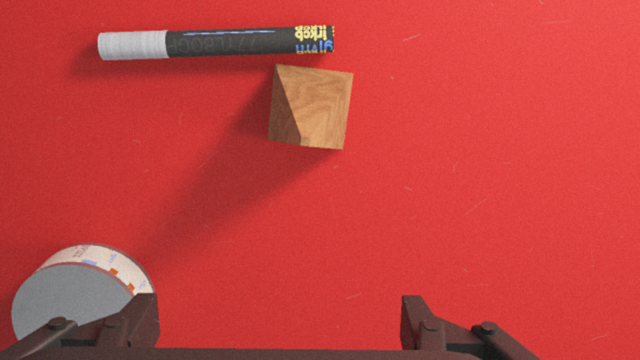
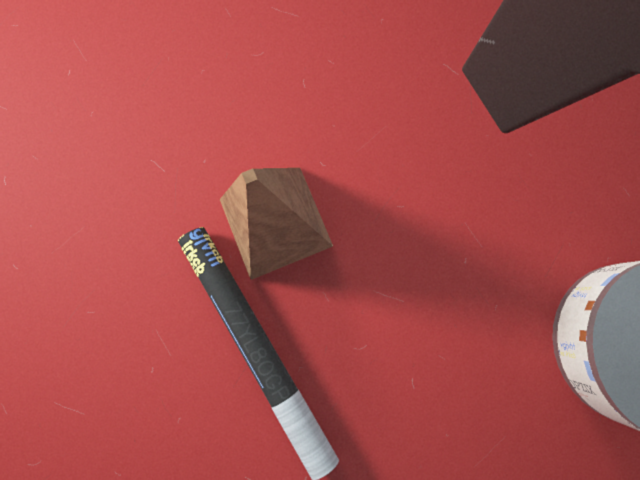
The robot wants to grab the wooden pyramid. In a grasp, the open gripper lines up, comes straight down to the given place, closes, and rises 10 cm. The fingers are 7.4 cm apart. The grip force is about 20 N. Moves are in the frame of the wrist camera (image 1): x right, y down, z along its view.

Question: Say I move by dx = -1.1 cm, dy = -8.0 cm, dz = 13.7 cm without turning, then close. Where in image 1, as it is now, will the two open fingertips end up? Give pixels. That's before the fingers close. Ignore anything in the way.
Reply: (208, 108) and (344, 109)

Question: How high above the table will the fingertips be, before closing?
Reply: 5.5 cm

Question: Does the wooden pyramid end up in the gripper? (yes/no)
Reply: yes

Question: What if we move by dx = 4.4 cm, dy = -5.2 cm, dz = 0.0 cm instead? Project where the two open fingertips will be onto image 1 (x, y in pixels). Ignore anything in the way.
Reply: (301, 144) and (543, 146)

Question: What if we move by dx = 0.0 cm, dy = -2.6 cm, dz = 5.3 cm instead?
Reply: (196, 217) and (381, 218)

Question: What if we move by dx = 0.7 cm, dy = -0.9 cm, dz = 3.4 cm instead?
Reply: (204, 267) and (407, 269)
